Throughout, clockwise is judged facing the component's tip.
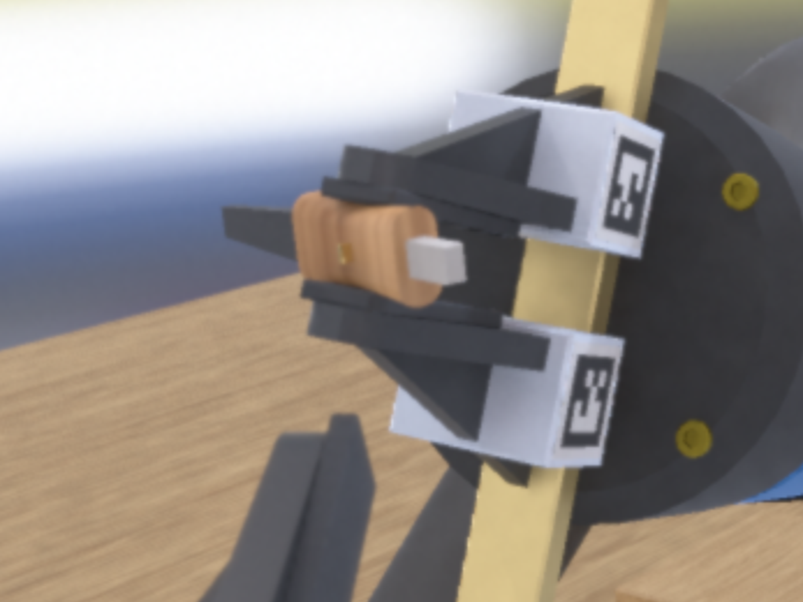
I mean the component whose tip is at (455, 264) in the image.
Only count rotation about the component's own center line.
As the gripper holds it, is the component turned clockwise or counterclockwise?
Counterclockwise

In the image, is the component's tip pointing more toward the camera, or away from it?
Toward

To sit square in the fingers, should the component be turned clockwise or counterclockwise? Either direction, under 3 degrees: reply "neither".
Clockwise
